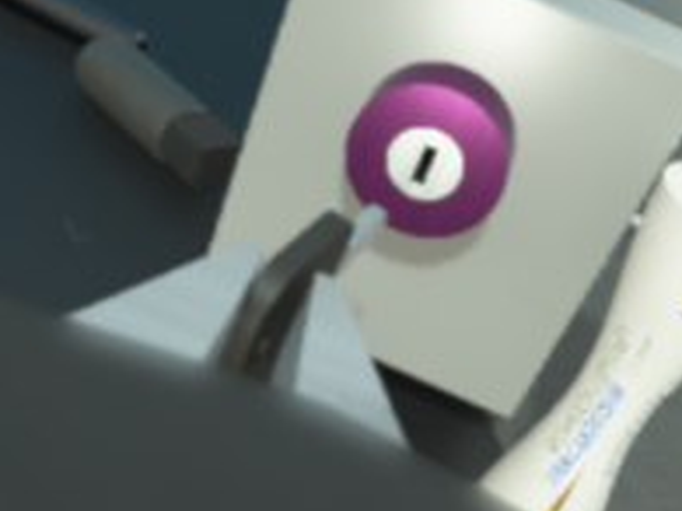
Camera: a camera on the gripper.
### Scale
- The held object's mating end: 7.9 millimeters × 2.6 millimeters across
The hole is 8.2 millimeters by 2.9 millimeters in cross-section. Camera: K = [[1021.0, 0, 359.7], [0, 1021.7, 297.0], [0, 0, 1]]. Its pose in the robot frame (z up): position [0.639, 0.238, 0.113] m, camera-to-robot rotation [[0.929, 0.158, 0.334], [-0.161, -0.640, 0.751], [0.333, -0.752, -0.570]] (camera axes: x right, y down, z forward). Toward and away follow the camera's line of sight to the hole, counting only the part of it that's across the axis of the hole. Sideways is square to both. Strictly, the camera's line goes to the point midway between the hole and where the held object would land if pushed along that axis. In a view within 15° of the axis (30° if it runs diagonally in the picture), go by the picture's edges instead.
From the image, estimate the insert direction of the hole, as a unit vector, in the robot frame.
[0.42, 0.91, 0.00]

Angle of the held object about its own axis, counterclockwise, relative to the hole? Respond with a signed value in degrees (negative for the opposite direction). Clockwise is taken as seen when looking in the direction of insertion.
-3

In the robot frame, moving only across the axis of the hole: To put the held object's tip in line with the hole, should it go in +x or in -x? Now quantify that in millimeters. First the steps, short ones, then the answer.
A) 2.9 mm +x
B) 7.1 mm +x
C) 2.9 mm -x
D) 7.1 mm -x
Move right ≈ 3.2 mm, along [0.91, -0.42, -0.03]
Move away from the camera ≈ 1.4 mm, along [-0.03, 0.01, -1.00]
x: 3.2 × 0.91 + 1.4 × -0.03 = 2.9 mm
=> A

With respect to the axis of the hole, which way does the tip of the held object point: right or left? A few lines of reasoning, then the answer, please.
Tip at (377, 219)
30 mm back along its center line: (287, 305)
If it were straight, that would be at (327, 319)
The difference has a component of 42.4 px left
At about 7.33 px/mm, that's 42.4 / 7.33 = 5.8 mm
Its rear end leans asin(5.8 / 30) = 11° that way, so its tip points right
=> Right

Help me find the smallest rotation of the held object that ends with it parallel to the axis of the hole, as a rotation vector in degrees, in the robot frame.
[-2, 1, 11]
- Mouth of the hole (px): (424, 164)
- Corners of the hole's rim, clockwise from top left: (425, 142), (440, 149), (423, 186), (409, 179)
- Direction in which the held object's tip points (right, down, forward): [0.43, -0.45, 0.78]
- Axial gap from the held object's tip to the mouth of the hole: 27.4 mm
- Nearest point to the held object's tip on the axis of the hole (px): (392, 234)
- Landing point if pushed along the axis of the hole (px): (412, 151)
